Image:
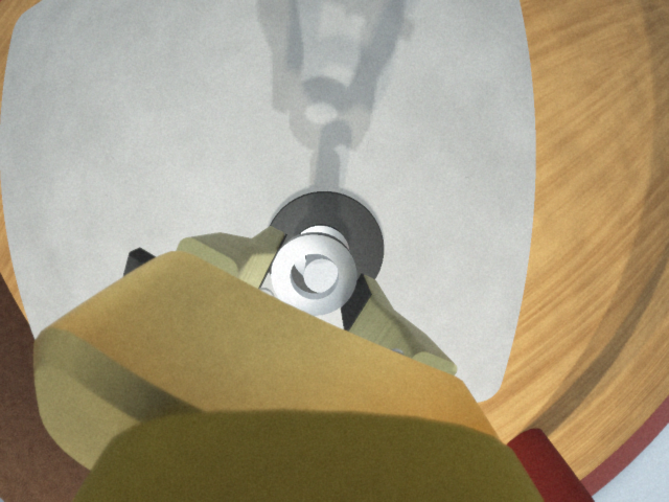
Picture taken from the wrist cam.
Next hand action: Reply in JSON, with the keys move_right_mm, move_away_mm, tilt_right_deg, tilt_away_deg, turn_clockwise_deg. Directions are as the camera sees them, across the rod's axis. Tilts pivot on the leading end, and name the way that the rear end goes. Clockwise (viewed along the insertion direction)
{"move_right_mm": 3.4, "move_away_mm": 7.5, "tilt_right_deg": 0, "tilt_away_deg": 0, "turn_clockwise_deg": 0}
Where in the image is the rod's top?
(321, 276)
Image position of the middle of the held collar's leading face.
(314, 271)
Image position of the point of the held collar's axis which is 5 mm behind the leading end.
(314, 275)
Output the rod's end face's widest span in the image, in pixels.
36 px
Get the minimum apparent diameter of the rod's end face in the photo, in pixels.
33 px
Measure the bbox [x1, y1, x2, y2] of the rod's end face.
[303, 259, 339, 292]
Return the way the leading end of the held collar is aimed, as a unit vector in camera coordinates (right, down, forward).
[-0.05, -0.25, 0.97]
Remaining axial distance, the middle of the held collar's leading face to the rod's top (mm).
15.6 mm
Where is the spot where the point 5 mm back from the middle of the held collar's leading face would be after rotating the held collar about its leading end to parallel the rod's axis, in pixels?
(314, 275)
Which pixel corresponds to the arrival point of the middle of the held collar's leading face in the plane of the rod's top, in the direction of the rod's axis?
(314, 261)
